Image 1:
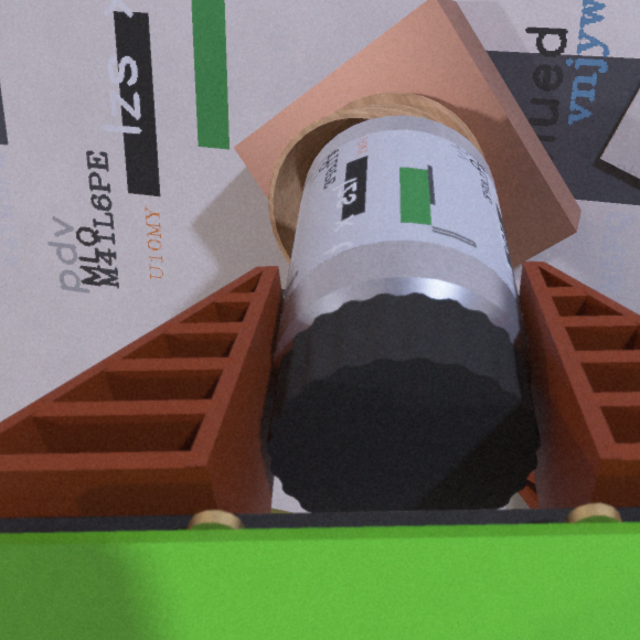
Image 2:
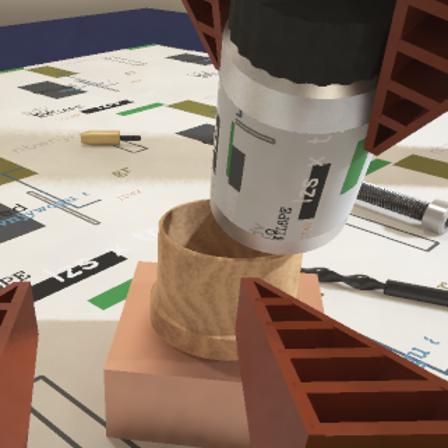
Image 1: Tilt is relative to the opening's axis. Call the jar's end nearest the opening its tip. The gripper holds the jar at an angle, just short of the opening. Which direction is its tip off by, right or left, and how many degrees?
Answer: Left, 15 degrees

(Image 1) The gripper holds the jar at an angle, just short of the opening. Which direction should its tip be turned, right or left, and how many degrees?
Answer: Right, 15 degrees

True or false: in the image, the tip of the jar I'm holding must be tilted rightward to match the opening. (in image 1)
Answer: True

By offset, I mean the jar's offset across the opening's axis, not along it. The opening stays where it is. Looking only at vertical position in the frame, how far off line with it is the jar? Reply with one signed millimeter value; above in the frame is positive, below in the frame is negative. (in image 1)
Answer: +5 mm

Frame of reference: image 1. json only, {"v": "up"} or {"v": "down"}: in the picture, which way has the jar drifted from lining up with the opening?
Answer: {"v": "up"}

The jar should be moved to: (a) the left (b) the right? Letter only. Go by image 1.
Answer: a

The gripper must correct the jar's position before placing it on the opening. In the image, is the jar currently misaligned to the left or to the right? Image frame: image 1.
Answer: To the right

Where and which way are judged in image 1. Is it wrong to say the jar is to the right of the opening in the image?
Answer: No

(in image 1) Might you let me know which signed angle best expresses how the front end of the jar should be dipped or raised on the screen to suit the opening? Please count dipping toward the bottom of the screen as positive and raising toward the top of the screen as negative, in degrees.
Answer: +20°

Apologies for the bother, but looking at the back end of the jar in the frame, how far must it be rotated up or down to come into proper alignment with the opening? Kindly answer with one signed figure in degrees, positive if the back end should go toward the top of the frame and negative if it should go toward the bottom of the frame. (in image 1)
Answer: +20°
